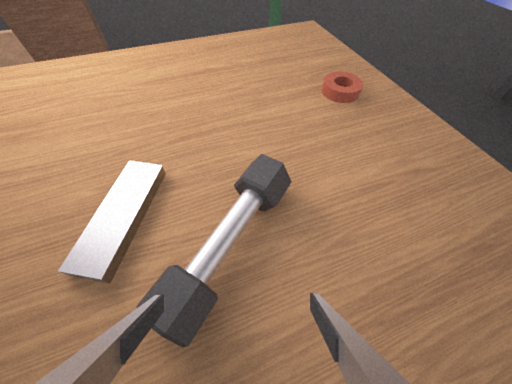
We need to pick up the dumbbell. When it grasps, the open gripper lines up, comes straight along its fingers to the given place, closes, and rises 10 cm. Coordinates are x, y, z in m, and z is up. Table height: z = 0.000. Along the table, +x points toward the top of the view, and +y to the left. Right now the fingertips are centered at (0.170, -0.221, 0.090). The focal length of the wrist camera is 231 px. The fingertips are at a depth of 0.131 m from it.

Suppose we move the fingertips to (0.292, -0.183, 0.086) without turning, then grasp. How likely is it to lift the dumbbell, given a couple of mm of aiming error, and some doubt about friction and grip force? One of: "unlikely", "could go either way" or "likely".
unlikely
